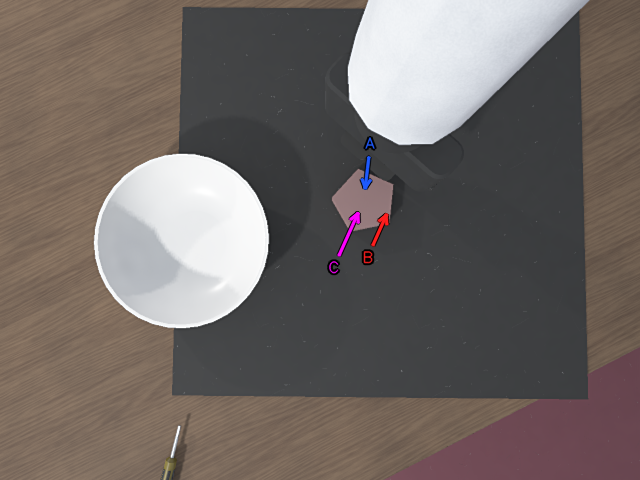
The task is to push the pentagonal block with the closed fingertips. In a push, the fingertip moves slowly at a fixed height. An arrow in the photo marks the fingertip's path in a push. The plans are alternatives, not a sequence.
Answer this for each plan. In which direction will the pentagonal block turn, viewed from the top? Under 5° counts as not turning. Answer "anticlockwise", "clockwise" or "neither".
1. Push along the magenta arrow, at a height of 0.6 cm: neither
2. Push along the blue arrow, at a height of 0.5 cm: neither
